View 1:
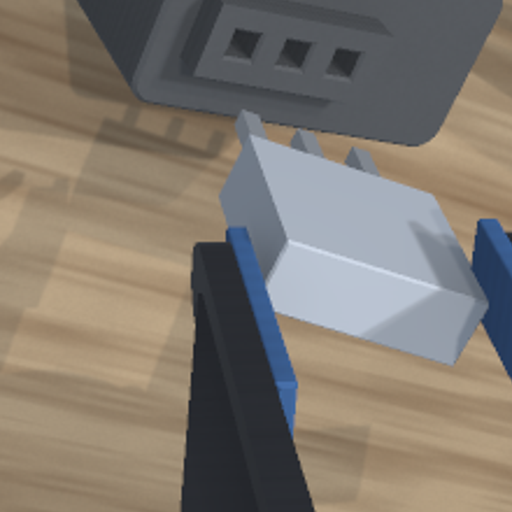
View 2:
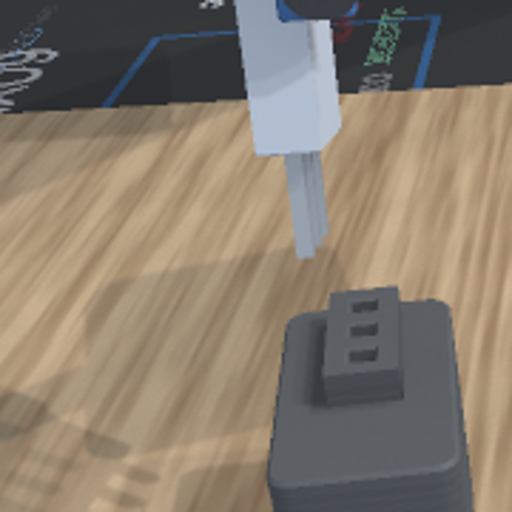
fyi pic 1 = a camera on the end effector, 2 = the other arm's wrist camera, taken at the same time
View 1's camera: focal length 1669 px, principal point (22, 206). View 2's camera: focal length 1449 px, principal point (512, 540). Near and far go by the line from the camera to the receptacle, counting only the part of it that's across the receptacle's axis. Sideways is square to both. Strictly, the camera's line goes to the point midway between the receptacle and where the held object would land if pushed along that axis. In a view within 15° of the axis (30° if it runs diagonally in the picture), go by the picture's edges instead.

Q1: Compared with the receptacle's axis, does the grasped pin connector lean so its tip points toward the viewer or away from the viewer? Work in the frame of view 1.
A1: away
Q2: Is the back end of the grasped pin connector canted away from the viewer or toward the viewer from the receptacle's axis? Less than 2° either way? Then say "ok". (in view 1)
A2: toward
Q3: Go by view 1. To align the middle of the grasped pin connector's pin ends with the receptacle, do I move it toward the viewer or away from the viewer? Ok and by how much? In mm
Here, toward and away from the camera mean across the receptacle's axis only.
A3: 1 mm toward
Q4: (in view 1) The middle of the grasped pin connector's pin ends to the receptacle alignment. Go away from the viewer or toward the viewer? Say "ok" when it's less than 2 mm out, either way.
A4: ok
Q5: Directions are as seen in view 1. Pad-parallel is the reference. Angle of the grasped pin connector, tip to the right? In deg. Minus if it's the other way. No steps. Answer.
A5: 0
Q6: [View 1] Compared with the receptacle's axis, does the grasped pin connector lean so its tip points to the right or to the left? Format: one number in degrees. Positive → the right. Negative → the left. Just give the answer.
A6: 6
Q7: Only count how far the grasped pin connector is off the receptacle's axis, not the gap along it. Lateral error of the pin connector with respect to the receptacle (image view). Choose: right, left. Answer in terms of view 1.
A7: Left
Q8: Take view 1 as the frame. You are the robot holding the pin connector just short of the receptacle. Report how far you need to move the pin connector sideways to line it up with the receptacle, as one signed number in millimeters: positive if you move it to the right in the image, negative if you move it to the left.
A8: +6 mm
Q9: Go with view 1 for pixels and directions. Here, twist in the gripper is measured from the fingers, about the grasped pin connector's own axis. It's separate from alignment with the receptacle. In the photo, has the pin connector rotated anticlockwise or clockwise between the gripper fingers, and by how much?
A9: It has rotated 21° clockwise between the fingers.
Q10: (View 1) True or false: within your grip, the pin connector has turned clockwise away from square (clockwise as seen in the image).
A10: True
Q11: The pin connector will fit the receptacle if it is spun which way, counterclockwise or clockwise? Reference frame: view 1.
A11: counterclockwise
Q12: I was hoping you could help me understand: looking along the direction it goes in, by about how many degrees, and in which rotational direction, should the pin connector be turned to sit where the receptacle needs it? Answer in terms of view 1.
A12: 3° counterclockwise
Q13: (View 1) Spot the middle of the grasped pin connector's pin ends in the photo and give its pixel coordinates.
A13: (301, 138)
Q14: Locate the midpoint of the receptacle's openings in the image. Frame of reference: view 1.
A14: (294, 56)
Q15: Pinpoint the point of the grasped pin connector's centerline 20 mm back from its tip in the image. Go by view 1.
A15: (334, 215)
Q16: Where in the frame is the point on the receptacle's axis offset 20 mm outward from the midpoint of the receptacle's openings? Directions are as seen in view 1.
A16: (356, 134)
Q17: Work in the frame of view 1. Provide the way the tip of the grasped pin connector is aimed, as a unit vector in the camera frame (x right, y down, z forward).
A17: [-0.05, -0.50, 0.87]
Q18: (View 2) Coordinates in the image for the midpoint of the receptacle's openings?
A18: (362, 328)
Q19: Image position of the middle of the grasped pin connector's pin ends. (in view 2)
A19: (313, 244)
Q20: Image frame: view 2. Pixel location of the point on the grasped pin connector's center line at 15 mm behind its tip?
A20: (301, 140)
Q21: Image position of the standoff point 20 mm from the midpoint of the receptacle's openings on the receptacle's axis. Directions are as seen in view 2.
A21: (341, 205)
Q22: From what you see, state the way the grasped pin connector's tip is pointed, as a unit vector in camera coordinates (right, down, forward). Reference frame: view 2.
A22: [0.07, 0.92, 0.39]
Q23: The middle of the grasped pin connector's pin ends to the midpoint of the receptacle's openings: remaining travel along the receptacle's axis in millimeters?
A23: 13 mm
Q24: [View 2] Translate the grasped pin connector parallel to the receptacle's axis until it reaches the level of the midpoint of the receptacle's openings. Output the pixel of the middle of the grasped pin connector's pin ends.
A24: (328, 324)
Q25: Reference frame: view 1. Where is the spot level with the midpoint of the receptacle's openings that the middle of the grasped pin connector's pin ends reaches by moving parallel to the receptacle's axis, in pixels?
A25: (263, 86)
